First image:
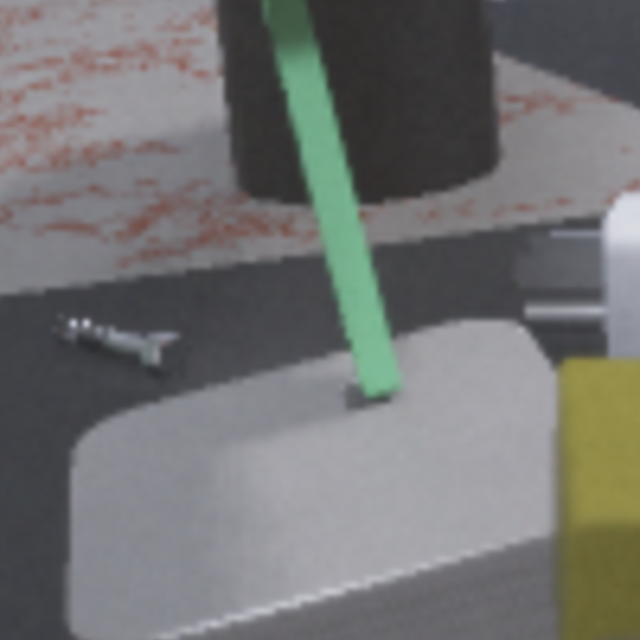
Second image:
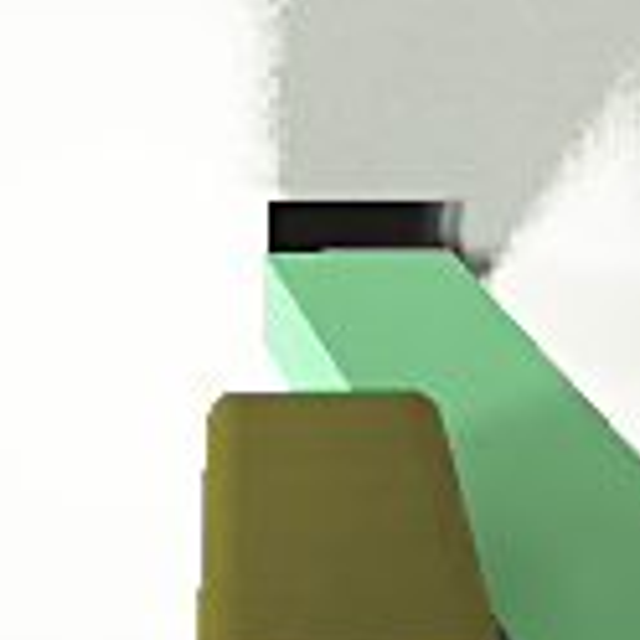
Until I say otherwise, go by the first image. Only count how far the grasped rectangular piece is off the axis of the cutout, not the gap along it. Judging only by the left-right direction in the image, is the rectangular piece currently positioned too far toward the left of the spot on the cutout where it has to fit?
No
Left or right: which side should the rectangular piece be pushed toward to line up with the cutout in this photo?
left
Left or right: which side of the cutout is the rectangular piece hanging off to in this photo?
right
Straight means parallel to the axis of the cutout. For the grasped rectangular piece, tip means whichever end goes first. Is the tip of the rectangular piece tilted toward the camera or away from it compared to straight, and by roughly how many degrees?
Toward the camera, 6°
